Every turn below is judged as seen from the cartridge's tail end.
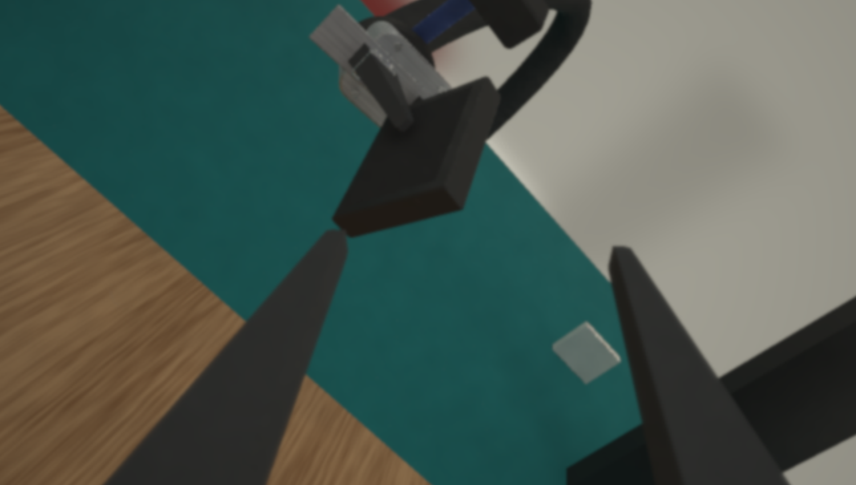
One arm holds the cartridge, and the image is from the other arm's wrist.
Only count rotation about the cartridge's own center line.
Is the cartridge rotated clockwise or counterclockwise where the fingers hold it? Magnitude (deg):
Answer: Counterclockwise, 13.1 degrees
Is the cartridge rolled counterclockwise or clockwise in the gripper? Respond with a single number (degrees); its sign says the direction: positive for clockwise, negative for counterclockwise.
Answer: -13.1
